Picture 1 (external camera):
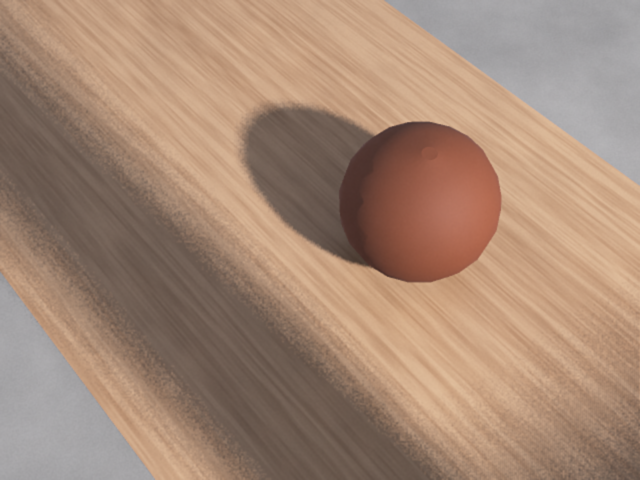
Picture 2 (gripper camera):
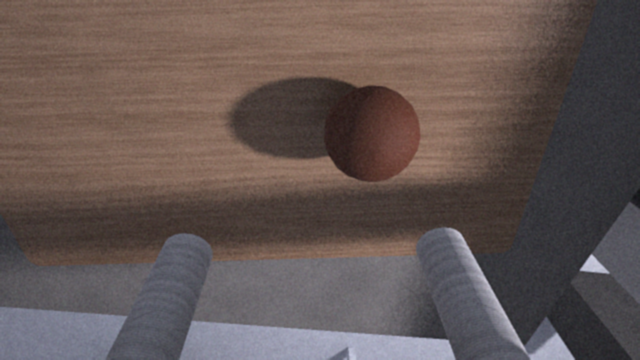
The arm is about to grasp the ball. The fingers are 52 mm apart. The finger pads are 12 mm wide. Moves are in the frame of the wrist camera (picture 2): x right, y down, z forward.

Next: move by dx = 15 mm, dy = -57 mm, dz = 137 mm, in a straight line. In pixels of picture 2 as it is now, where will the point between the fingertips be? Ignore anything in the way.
(341, 118)

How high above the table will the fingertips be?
48 mm

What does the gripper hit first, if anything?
The ball
